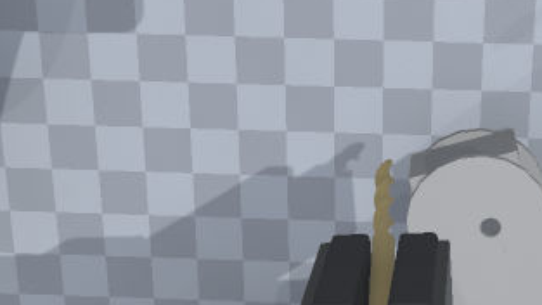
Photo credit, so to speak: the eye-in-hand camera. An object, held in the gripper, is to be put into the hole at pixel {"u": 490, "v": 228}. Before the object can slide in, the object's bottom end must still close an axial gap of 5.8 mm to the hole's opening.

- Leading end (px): (385,166)
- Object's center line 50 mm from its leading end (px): (382,284)
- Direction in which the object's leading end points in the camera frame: [-0.01, -0.32, 0.95]
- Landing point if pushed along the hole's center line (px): (386,155)

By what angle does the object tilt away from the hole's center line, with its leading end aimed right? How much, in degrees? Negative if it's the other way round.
-3

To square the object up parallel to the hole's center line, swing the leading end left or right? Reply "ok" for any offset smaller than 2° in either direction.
Right

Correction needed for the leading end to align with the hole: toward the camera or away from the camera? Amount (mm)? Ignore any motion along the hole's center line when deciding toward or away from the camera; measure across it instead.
Away, 15 mm
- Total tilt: 3°
